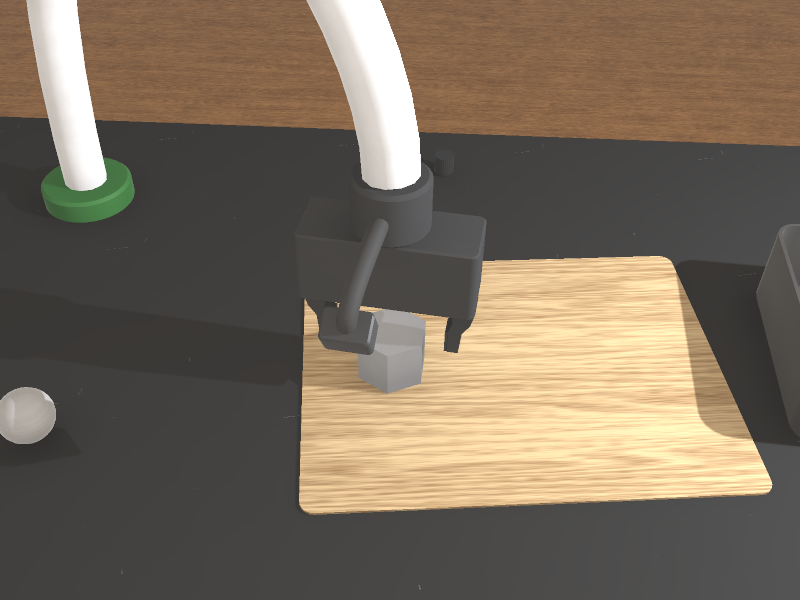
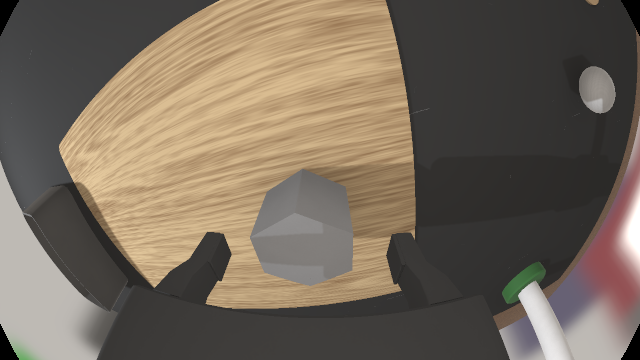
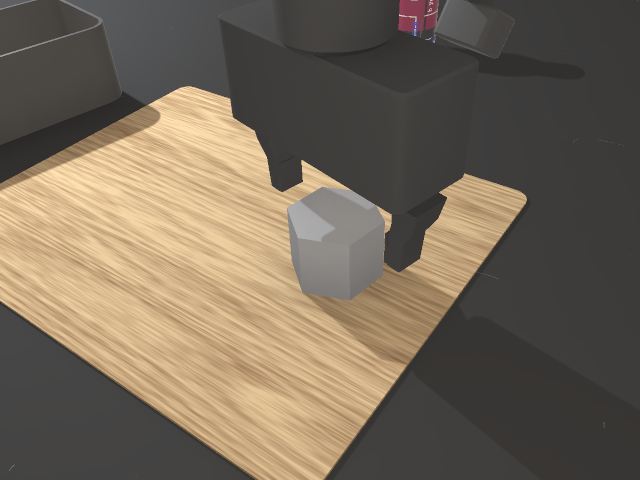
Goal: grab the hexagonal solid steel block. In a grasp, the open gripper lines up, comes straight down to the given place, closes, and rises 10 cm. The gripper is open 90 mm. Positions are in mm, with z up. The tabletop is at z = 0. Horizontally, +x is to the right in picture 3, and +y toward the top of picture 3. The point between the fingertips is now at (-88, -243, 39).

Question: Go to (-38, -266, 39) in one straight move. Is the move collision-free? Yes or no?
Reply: No
